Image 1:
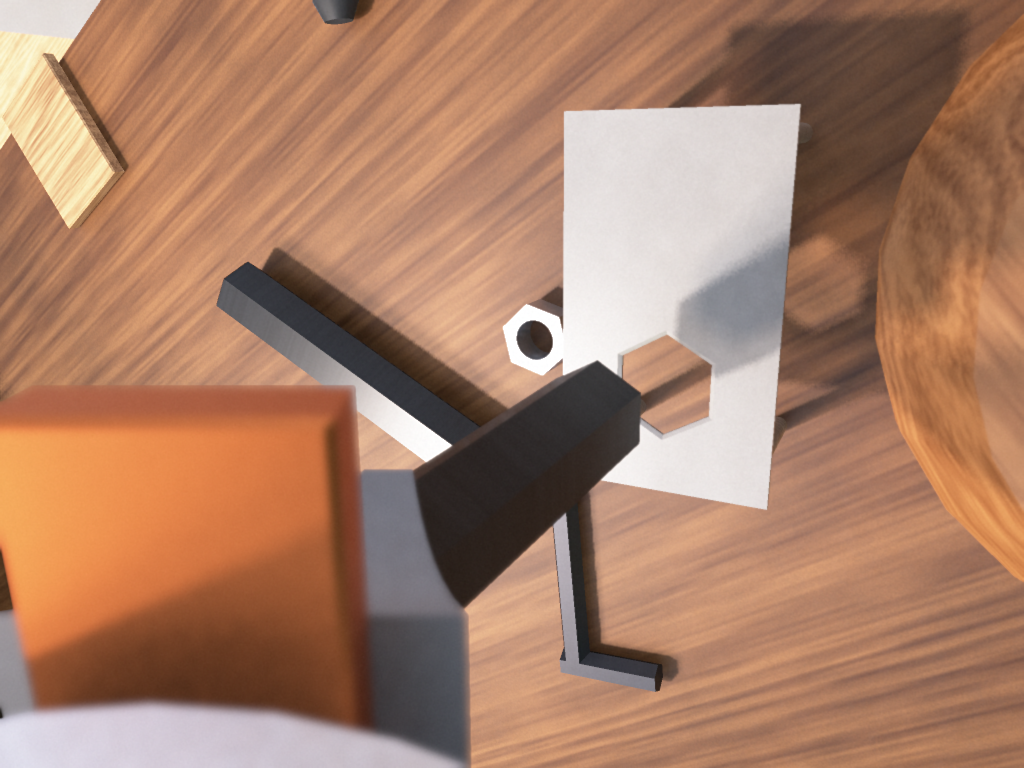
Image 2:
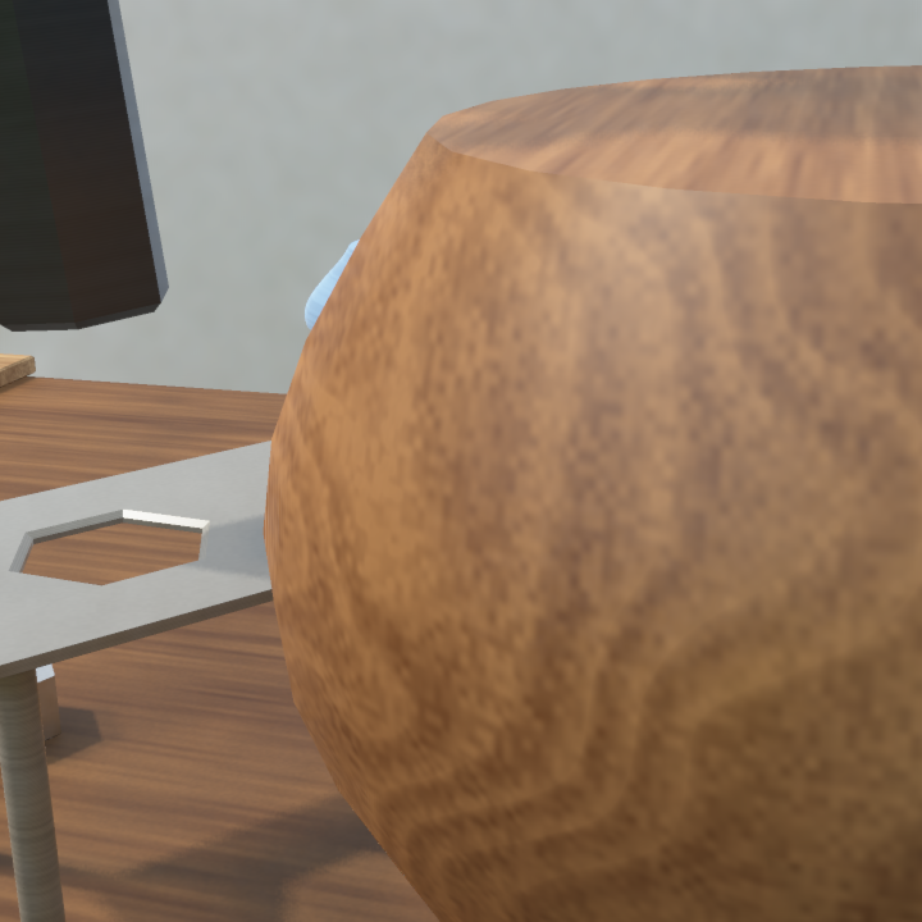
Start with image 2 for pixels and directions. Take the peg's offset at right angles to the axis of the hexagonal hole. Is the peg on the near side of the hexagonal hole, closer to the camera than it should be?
No
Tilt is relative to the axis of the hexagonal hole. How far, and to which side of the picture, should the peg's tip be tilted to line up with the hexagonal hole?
5° to the left
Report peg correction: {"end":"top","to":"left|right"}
{"end":"top","to":"right"}
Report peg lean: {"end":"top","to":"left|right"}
{"end":"top","to":"left"}
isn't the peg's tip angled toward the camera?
yes
